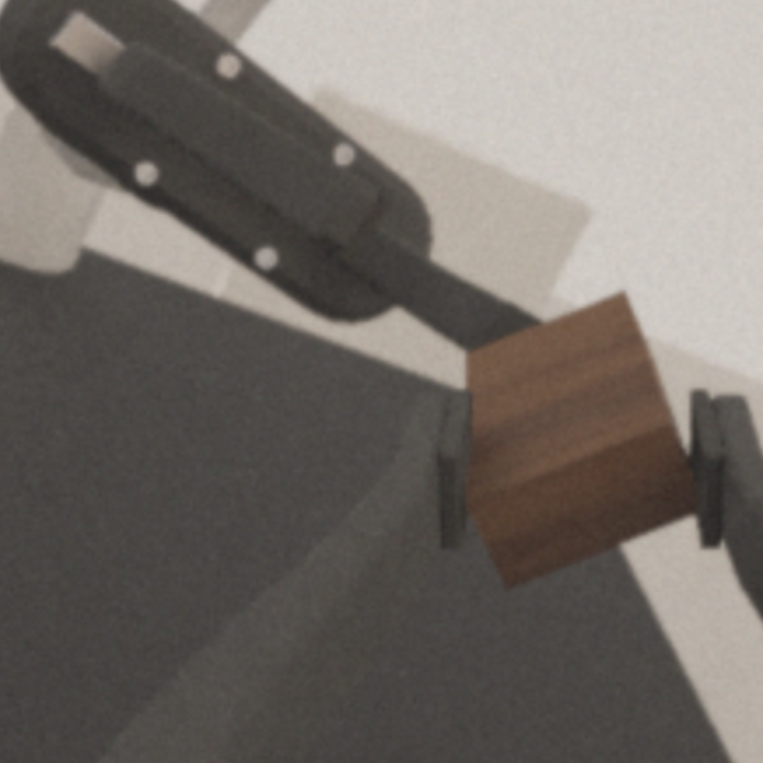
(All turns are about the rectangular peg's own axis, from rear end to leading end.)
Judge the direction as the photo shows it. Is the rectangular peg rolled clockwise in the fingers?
No
